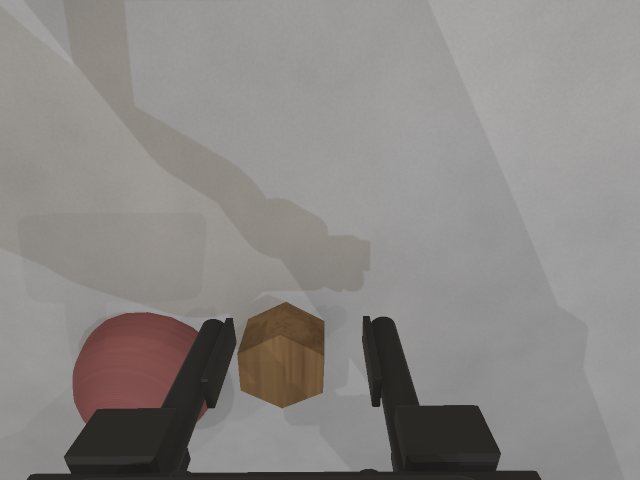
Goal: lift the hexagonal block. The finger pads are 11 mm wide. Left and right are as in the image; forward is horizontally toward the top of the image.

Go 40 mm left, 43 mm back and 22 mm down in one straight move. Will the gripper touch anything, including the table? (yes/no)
yes
